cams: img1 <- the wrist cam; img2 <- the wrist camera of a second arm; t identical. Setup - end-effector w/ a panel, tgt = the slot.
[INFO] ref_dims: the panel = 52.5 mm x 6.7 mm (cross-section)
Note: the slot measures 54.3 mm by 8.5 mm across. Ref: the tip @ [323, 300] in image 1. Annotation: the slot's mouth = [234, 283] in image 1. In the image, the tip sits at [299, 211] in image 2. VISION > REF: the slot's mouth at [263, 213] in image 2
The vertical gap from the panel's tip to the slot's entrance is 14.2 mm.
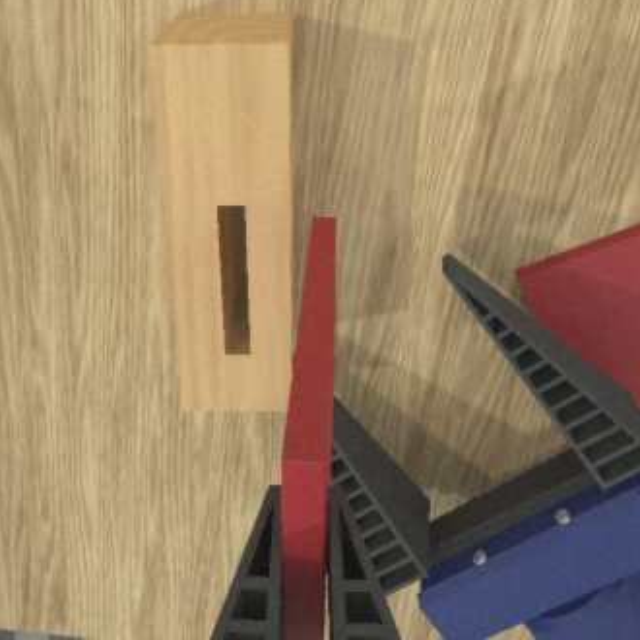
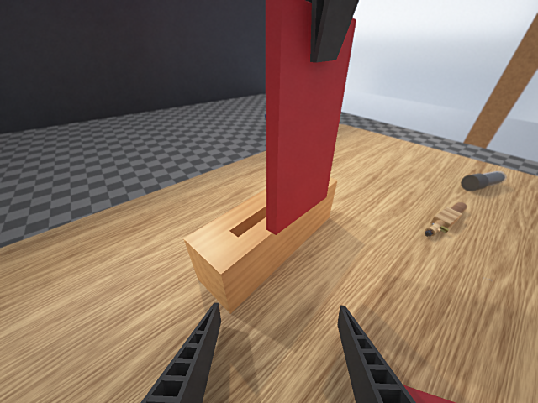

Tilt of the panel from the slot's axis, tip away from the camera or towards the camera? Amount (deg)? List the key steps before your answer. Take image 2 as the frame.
If it were straight, the panel would be seen about 50° from end-on
It's seen about 56° from end-on
Its back end leans 56 - 50 = 6° away from the camera, so its tip points towards the camera
So: towards, 6°

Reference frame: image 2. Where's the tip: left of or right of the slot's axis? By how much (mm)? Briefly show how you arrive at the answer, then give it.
Tip at [299, 211], slot at [263, 213]
Gap along the axis ≈ 14.2 mm
Pushed straight in, it lands at [298, 228]
Its miss has a component of 35.3 px right
Scale that way ≈ 1.48 px/mm
Offset = 35.3 / 1.48 = 23.9 mm
So: right, 23.9 mm

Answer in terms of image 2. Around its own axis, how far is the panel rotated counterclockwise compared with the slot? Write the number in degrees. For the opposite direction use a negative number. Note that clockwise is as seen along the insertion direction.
0

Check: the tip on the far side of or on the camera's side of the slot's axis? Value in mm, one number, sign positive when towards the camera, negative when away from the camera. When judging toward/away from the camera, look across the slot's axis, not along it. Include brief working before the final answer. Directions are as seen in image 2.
Image 2: tip at [299, 211], slot at [263, 213]
Image 1: tip at [323, 300], slot at [234, 283]
Let g be the gap along the axis, d the offset away from image 2's camera, and s the offset to the right in image 2
s ≈ 23.8 mm
In image 2 it looks 0.2 mm out along the axis: 0.76 g + 0.64 d - 0.07 s = 0.2
In image 1 it looks 0.4 mm out along the axis: 0.55 g - 0.55 d - 0.63 s = 0.4
Solving: g = 14.1 mm, d = -13.9 mm
So: +13.9
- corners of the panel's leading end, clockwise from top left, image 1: [312, 216], [336, 216], [334, 378], [311, 377]
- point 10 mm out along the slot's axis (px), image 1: [231, 302]
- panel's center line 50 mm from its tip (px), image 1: [315, 416]
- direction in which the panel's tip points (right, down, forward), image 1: [0.10, -0.31, 0.95]
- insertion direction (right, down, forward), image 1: [0.04, -0.38, 0.92]
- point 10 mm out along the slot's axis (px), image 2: [262, 202]
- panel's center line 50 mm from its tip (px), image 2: [308, 126]
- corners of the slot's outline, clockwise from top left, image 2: [229, 230], [282, 194], [291, 198], [238, 237]
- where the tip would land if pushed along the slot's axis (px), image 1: [322, 273]
